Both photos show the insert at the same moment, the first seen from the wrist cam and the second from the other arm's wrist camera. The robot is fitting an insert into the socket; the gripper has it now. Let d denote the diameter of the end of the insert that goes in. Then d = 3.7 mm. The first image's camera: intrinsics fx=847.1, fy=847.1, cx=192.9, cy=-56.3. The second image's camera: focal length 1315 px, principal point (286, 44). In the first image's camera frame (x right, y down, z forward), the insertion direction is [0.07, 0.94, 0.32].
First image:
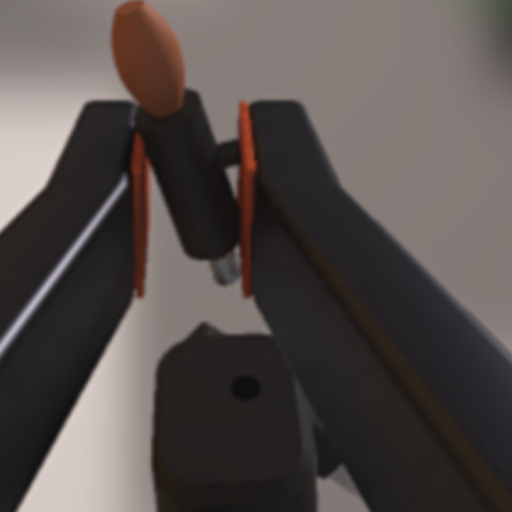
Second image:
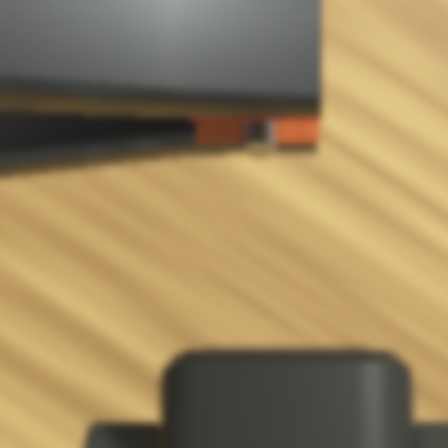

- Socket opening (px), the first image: (245, 387)
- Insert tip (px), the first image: (228, 275)
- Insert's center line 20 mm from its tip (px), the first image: (176, 133)
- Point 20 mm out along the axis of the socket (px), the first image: (237, 264)
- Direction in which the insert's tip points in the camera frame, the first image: [0.30, 0.90, 0.30]
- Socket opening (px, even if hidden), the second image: (305, 356)
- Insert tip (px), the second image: (258, 151)
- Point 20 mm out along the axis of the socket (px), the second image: (304, 171)
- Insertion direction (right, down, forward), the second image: [0.00, 0.94, -0.35]
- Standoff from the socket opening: 22.7 mm
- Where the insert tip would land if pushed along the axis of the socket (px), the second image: (257, 357)
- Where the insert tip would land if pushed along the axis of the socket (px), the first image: (238, 420)
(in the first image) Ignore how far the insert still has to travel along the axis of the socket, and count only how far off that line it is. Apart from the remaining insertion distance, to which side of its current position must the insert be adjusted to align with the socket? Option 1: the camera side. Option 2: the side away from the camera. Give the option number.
2
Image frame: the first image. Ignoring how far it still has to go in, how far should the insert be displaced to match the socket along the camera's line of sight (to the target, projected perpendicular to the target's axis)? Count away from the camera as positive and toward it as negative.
+5.1 mm
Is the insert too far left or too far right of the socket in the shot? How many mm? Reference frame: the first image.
Left, 1.2 mm
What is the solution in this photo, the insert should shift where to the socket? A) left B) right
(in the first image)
B
